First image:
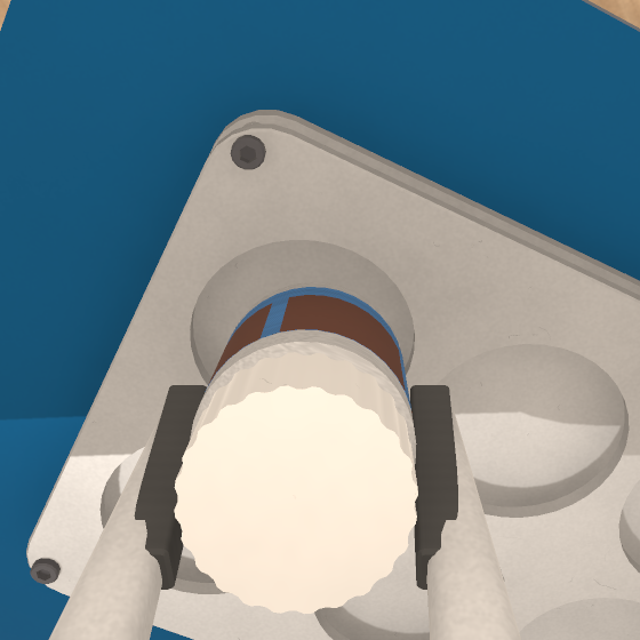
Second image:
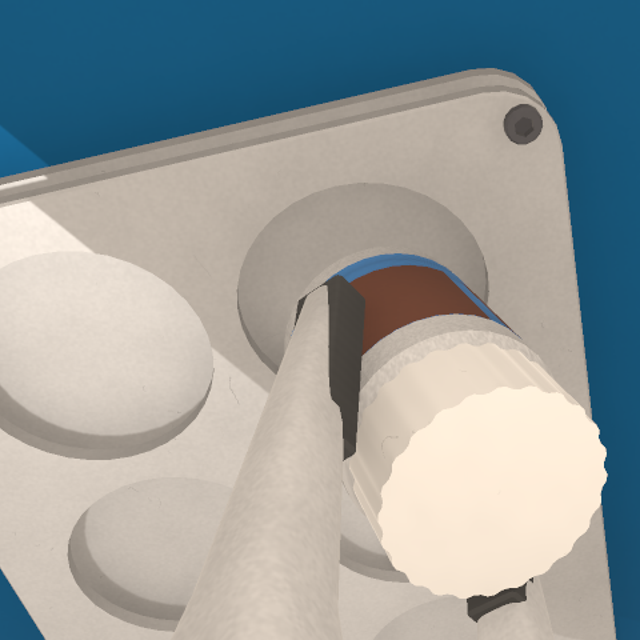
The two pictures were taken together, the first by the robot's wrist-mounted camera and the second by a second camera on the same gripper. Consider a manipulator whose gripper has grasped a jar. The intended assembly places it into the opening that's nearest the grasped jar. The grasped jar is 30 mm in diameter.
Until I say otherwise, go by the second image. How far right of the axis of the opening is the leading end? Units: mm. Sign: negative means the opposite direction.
1.1

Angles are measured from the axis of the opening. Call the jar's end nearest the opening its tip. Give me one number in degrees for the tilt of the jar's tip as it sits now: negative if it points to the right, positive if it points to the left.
+12.8°

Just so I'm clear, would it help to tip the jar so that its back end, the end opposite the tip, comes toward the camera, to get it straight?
No

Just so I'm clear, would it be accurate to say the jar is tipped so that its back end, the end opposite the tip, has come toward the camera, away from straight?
Yes

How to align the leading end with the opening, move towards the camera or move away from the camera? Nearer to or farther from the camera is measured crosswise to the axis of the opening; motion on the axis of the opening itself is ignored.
towards

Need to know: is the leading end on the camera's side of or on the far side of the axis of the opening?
far side
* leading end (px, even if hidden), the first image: (314, 364)
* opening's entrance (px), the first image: (302, 340)
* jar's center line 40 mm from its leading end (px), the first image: (300, 470)
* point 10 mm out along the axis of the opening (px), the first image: (298, 373)
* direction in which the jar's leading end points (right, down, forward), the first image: [-0.03, -0.15, 0.99]
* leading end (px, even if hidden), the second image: (377, 335)
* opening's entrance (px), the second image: (364, 300)
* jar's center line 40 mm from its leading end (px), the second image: (470, 462)
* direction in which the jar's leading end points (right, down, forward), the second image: [-0.32, -0.45, 0.84]
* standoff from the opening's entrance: 7.1 mm
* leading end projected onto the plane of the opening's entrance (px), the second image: (373, 311)
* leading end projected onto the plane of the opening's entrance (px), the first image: (317, 342)
